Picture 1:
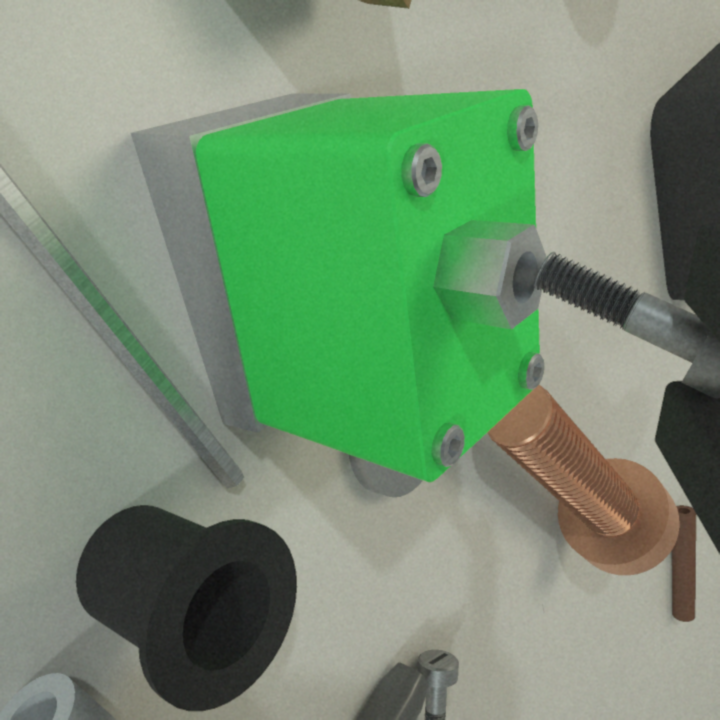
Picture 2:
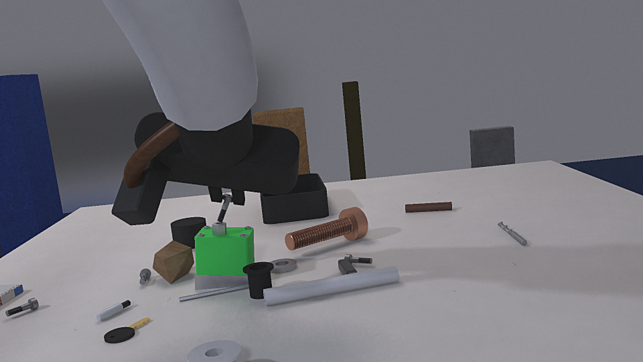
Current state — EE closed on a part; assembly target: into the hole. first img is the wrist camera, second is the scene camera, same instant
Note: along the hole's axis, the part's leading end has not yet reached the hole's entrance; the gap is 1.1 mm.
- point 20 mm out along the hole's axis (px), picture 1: (673, 296)
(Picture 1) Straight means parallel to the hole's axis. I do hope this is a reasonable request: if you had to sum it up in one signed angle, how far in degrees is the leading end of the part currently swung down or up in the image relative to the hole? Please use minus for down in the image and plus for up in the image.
+18°
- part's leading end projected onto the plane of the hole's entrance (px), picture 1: (536, 268)
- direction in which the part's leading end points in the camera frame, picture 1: [-0.80, -0.46, 0.37]
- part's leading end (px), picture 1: (543, 269)
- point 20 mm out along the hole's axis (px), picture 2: (218, 203)
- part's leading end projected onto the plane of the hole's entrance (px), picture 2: (219, 222)
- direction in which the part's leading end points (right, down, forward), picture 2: [-0.36, 0.92, 0.12]
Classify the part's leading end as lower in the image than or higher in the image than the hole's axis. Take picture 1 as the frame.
higher
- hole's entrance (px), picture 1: (525, 277)
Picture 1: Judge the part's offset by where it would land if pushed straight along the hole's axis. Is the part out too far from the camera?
Yes
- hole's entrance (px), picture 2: (219, 223)
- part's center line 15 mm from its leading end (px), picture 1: (644, 316)
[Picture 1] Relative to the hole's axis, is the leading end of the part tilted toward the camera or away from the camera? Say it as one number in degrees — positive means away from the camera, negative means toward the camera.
-12
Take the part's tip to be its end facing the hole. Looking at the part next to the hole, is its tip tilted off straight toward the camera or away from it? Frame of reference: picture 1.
Its tip is tilted off toward the camera.
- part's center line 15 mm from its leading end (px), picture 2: (224, 207)
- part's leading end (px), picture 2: (219, 221)
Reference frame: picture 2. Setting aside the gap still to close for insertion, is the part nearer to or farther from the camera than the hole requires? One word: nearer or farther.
farther
